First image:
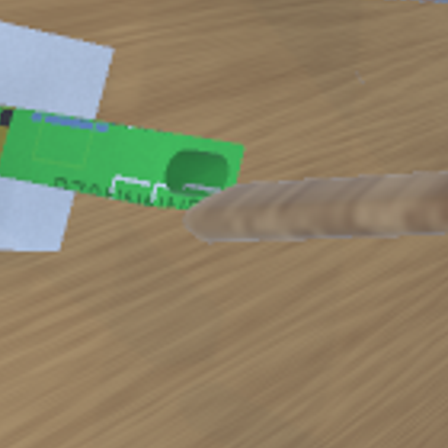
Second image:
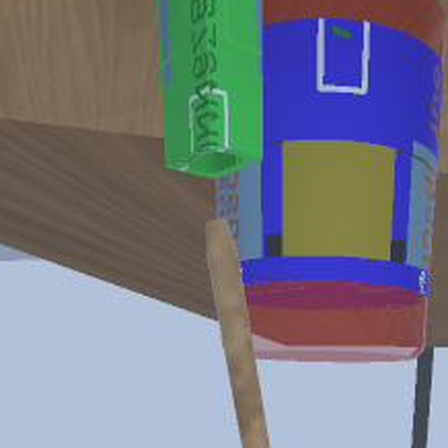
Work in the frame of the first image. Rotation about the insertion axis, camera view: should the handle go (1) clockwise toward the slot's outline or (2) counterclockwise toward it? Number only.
1

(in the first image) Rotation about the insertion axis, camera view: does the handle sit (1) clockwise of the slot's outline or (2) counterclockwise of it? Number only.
2

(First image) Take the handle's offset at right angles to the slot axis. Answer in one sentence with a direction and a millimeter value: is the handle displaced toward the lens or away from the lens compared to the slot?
It is displaced 7 mm toward the lens.

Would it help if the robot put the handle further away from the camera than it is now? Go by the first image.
Yes

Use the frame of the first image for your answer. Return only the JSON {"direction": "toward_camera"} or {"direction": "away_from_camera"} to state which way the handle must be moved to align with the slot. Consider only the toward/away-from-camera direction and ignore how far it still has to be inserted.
{"direction": "away_from_camera"}

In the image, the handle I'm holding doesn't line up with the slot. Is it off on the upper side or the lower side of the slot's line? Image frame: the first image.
lower

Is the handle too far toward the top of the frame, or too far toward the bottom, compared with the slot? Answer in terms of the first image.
Too far toward the bottom

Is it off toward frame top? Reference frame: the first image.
No

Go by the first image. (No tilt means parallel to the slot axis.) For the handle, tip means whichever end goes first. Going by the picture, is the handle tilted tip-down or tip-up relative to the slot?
tip-down
